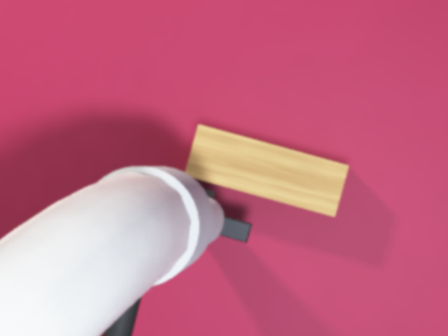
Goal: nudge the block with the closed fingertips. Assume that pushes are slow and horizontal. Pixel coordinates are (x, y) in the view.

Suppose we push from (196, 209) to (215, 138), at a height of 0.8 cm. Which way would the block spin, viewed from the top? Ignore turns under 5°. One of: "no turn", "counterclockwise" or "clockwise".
clockwise
